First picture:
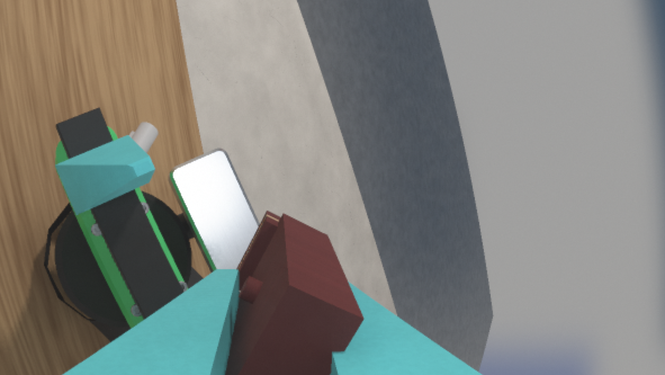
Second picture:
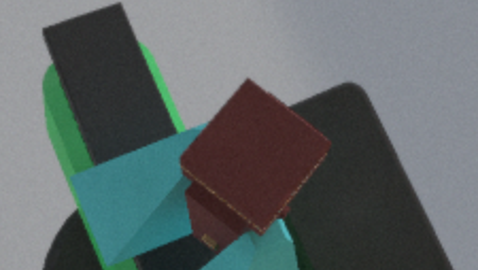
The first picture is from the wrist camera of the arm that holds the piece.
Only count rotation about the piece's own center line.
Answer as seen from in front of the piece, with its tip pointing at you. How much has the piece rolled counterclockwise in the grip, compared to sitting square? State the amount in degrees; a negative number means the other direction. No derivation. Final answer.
27
